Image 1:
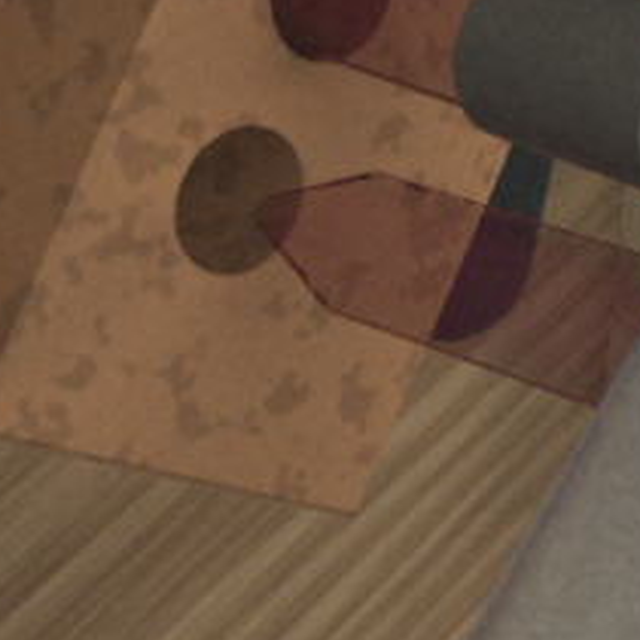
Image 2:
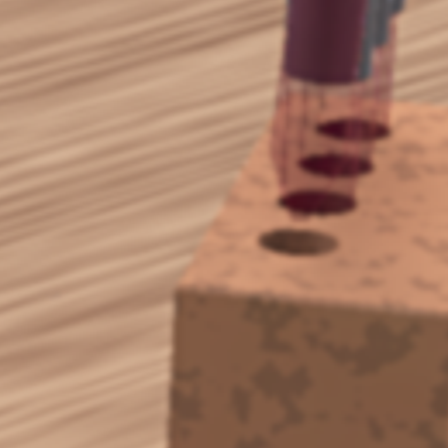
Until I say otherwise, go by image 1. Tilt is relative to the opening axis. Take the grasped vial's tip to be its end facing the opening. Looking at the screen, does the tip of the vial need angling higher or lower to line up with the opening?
Higher

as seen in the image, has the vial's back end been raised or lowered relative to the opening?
it's been raised.

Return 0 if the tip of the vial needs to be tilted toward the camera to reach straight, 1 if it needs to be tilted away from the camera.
1

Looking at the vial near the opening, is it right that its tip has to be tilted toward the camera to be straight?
No

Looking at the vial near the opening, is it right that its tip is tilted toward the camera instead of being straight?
Yes
